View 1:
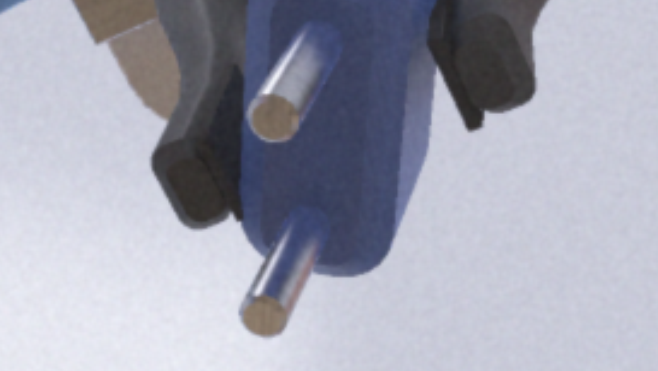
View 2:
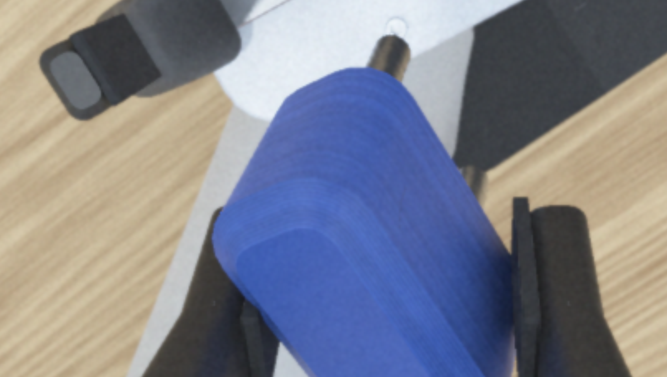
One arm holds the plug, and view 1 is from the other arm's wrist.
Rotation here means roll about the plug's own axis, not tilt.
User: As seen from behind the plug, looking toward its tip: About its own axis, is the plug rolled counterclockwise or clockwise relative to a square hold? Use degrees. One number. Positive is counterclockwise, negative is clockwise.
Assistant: 29.3
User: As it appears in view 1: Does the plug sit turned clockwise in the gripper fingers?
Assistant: yes
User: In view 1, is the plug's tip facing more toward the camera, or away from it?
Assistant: toward
